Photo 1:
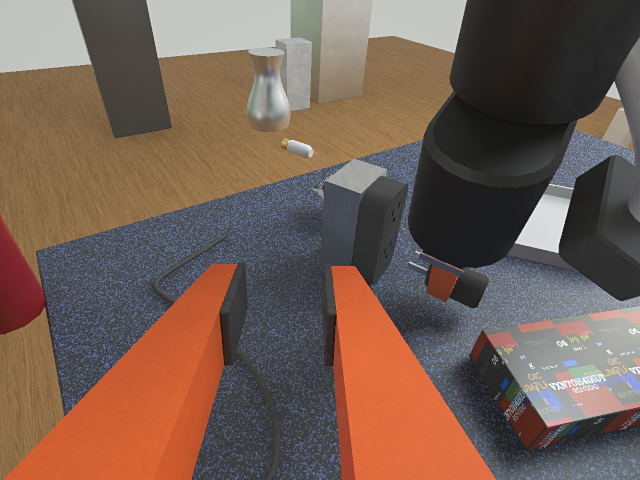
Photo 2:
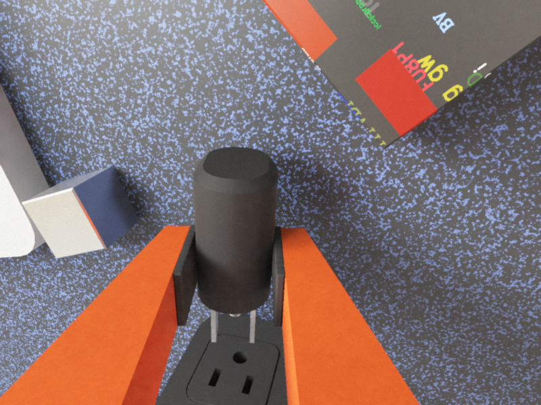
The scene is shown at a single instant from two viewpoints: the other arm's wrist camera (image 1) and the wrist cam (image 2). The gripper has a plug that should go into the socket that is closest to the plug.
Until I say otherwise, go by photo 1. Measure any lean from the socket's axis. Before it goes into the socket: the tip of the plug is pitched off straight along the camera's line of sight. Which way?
Away from the lens

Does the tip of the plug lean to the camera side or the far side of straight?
It leans to the far side, by 2°.
